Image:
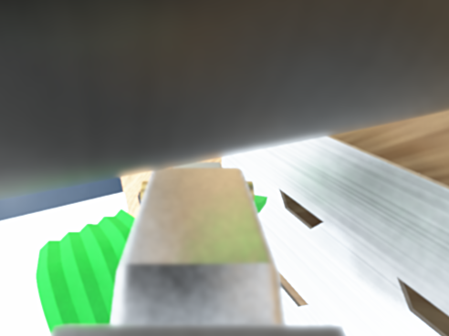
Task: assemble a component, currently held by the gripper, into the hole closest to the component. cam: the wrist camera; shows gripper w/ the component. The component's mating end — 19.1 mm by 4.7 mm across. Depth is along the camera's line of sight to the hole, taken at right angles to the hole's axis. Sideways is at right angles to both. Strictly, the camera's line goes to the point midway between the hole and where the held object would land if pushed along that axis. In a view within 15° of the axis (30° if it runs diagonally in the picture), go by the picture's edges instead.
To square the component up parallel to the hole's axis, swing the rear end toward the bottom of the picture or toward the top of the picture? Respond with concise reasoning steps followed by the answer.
Tip at (258, 198)
50 mm back along its center line: (139, 263)
If it were straight, that would be at (130, 236)
The difference has a component of 28.5 px toward the bottom of the picture
At about 3.35 px/mm, that's 28.5 / 3.35 = 8.5 mm
Its rear end leans asin(8.5 / 50) = 10° that way, so its tip points toward the top of the picture
Answer: up
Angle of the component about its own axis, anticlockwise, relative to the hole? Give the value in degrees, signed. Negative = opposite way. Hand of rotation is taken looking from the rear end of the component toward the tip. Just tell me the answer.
24
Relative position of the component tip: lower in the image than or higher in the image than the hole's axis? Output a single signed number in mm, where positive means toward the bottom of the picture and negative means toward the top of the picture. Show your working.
Tip at (258, 198), hole at (297, 211)
Gap along the axis ≈ 10.2 mm
Pushed straight in, it lands at (279, 192)
Its miss has a component of 23.4 px toward the top of the picture
Scale that way ≈ 2.72 px/mm
Offset = 23.4 / 2.72 = 8.6 mm
Answer: -8.6
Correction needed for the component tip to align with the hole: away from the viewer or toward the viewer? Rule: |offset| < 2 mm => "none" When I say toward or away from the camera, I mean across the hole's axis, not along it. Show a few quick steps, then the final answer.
Tip at (258, 198), hole at (297, 211)
Gap along the axis ≈ 10.2 mm
Pushed straight in, it lands at (279, 192)
Its miss has a component of 10.3 px away from the viewer
Scale that way ≈ 1.55 px/mm
Offset = 10.3 / 1.55 = 6.6 mm
Answer: toward
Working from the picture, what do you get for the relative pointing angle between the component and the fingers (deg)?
58
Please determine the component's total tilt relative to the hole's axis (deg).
10
